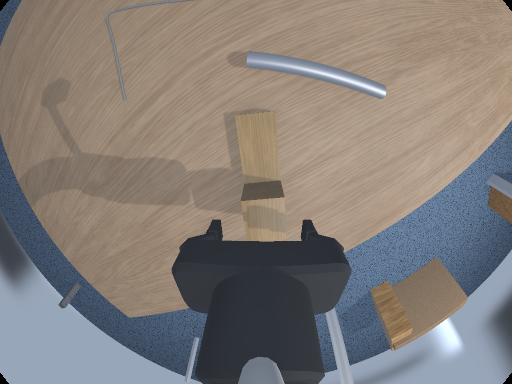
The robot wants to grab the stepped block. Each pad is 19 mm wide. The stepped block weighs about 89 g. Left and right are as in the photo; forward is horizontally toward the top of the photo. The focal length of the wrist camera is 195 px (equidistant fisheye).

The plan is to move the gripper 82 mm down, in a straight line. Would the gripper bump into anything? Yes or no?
Yes

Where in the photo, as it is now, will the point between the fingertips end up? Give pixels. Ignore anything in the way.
(261, 193)
